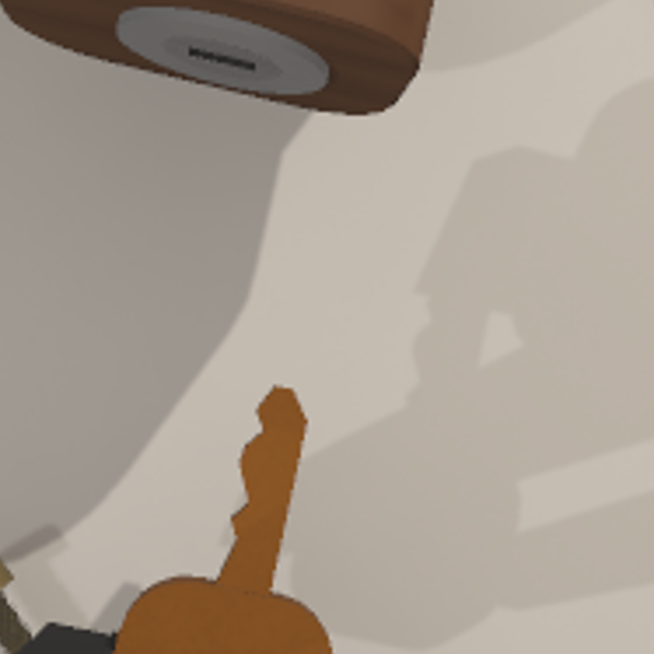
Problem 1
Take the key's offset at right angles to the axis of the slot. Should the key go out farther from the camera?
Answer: No
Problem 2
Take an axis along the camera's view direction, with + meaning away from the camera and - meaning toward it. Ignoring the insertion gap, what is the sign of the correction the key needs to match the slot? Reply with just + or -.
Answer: -
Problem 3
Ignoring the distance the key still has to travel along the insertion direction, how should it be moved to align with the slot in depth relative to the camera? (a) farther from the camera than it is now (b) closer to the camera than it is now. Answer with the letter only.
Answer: b
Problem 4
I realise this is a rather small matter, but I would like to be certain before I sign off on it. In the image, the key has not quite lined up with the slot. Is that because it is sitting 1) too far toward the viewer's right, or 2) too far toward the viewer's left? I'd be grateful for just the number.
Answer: 1
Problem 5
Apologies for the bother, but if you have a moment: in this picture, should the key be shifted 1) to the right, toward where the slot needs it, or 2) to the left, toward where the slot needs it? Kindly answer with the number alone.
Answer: 2
